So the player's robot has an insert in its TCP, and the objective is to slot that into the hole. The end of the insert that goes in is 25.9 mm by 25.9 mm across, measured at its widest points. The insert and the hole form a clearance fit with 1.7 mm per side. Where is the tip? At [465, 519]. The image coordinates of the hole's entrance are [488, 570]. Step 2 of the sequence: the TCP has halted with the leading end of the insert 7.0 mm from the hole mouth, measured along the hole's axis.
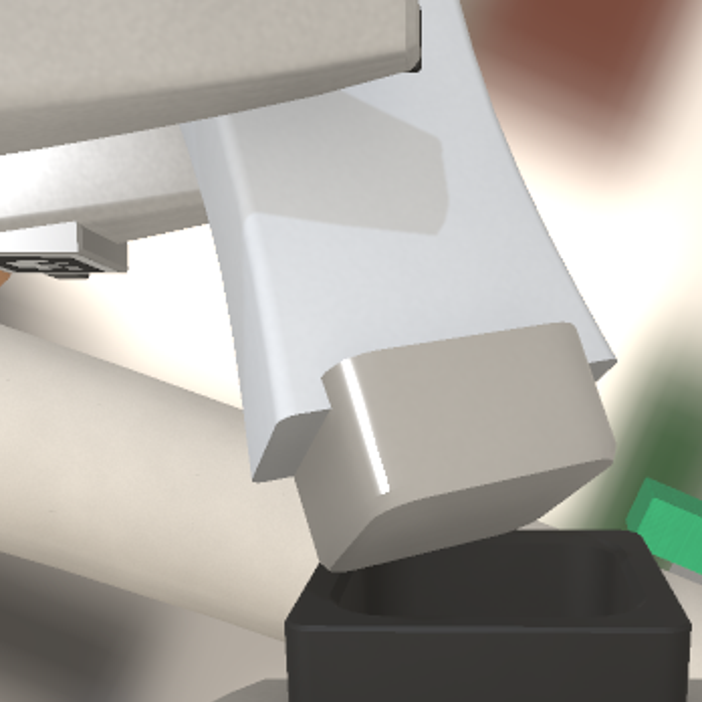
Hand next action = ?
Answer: Swing the insert's back end 17.7° right and 24.6° closer to the camera, pivoting on its tip. Twist it 25.5° clockwise, as seen from its back end. Shift the insert 2.3 mm right and 6.3 mm farther from the camera. Then push it straight in.
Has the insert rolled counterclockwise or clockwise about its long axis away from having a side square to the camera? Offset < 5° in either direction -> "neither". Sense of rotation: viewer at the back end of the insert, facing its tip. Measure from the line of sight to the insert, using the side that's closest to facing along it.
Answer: counterclockwise
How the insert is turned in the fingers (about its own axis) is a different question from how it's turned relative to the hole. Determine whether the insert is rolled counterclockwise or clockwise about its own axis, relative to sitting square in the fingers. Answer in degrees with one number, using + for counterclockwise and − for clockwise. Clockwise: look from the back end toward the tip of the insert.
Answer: 26.7
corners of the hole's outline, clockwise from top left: [366, 536], [610, 537], [645, 614], [329, 613]
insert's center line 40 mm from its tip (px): [349, 158]
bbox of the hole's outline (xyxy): [329, 536, 645, 614]
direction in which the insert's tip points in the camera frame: [0.30, 0.94, -0.13]
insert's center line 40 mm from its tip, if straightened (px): [464, 74]
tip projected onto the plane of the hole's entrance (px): [465, 587]
